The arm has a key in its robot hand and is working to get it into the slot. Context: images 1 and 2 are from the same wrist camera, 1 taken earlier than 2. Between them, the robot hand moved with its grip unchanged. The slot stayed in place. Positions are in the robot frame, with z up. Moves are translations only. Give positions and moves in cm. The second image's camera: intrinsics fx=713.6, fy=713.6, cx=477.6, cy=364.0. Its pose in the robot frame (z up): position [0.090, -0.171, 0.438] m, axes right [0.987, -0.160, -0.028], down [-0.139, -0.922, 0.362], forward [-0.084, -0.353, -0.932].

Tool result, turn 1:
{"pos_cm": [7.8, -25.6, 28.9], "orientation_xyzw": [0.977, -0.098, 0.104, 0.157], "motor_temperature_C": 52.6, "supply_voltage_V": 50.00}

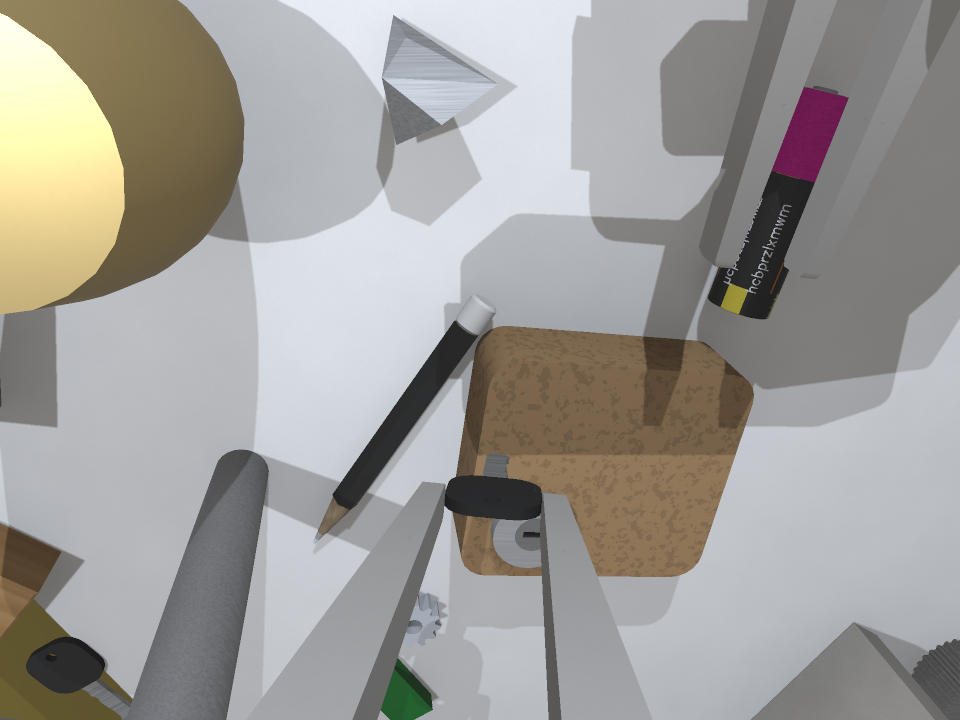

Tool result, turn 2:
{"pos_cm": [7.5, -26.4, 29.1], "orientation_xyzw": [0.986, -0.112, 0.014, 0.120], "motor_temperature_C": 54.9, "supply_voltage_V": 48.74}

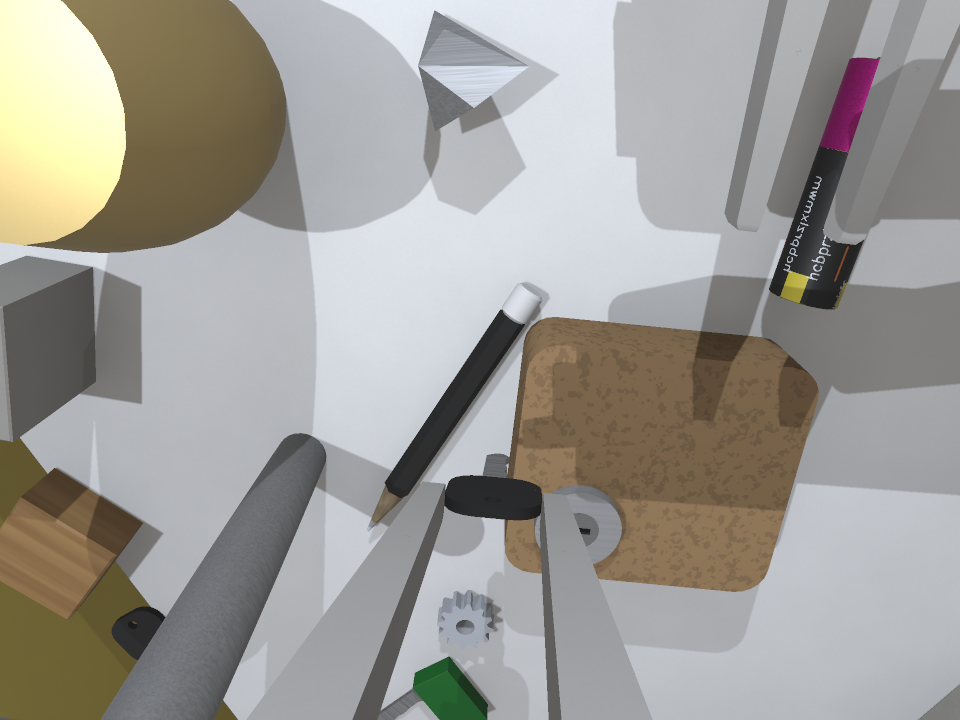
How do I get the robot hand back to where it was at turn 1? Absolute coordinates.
[7.8, -25.6, 28.9]
